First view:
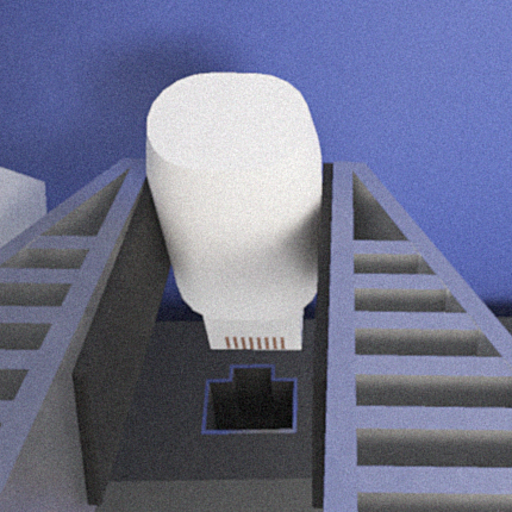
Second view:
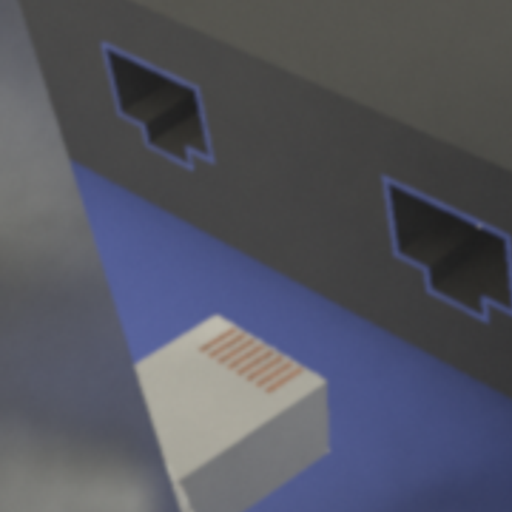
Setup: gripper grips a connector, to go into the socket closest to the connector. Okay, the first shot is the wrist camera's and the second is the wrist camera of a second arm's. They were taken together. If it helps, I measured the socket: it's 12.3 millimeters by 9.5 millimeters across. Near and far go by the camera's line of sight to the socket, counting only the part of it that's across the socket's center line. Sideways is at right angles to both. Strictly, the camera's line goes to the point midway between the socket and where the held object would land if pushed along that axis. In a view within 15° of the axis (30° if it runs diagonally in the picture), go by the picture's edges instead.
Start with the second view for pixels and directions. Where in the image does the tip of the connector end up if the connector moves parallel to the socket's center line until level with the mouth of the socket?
(435, 255)
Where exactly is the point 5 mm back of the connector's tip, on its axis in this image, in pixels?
(225, 413)
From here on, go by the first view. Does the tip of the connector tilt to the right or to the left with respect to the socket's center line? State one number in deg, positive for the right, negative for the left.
+2
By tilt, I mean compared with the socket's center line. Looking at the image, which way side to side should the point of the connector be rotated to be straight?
Left
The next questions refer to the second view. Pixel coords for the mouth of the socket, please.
(450, 245)
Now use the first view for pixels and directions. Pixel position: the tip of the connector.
(258, 325)
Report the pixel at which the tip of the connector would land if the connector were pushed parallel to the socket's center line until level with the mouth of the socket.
(263, 393)
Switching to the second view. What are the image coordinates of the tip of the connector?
(274, 381)
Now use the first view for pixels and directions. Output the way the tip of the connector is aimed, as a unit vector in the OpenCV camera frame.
[-0.01, 0.65, 0.76]
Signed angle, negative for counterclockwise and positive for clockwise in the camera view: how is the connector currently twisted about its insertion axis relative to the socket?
2°
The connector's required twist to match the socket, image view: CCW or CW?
CCW
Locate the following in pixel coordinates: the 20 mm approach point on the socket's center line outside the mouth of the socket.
(242, 329)
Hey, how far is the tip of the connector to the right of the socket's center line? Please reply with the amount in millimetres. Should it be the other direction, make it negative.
+2.1
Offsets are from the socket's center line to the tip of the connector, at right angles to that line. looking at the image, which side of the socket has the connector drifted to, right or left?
right
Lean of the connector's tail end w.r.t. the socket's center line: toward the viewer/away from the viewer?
toward
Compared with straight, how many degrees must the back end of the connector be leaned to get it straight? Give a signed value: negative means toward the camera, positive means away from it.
+7°
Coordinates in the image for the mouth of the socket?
(250, 405)
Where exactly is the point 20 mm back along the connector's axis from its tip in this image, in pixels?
(247, 250)
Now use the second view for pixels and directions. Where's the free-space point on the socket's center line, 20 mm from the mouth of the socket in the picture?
(267, 389)
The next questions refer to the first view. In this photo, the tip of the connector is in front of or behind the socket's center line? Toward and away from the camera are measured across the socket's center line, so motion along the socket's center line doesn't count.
behind
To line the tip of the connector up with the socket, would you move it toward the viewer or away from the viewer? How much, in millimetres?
1.6 mm toward
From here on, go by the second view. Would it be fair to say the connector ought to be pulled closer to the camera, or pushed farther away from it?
pulled
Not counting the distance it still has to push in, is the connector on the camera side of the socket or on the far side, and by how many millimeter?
On the far side, 2.6 mm.
